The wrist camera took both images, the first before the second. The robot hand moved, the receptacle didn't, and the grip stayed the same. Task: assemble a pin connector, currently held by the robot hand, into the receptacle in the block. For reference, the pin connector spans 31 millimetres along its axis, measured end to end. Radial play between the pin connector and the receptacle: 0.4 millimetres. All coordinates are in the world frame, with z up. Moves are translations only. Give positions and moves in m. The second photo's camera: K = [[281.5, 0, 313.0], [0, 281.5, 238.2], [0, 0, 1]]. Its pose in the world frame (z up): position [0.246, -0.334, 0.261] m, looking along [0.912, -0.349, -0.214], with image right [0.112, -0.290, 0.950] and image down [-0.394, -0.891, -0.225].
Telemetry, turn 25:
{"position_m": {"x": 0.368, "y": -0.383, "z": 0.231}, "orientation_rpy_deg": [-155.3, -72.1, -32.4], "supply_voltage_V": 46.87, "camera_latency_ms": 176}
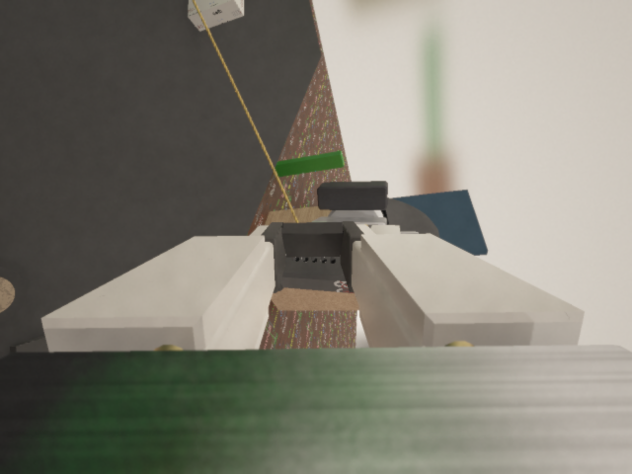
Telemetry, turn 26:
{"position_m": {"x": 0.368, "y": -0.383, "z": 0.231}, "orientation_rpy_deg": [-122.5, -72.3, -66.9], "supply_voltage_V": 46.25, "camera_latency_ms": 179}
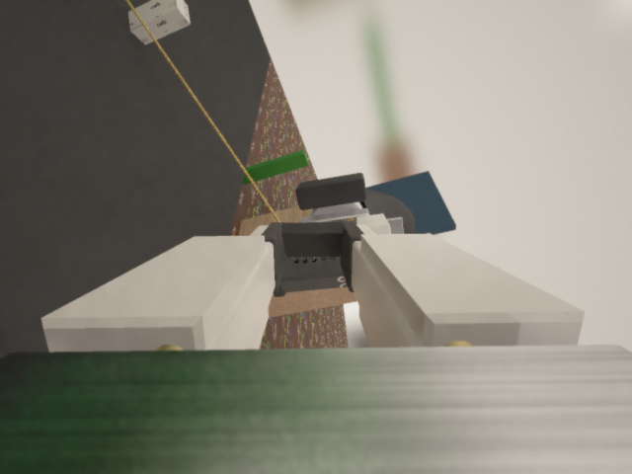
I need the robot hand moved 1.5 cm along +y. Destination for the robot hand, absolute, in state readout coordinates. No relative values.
{"x": 0.368, "y": -0.368, "z": 0.231}
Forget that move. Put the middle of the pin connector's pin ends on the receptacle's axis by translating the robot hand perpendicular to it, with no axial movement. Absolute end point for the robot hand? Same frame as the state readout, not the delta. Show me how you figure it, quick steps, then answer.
Now at {"x": 0.368, "y": -0.383, "z": 0.231}
Move by {"x": 0.002, "y": 0.001, "z": 0.000}
x: 0.368 + 0.002 = 0.370
y: -0.383 + 0.001 = -0.382
z: 0.231 + 0.000 = 0.231
So: {"x": 0.370, "y": -0.382, "z": 0.231}
